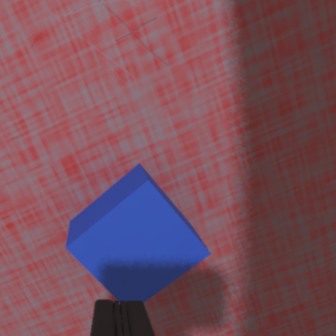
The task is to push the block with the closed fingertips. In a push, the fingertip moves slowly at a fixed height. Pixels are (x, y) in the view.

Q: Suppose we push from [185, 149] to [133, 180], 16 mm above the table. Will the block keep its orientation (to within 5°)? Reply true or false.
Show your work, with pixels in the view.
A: In the view, it goes mostly left.
The center of mass is at [134, 236].
The push's line passes above the center of mass.
Pushing left, above the center of mass, turns it counterclockwise.
Answer: false
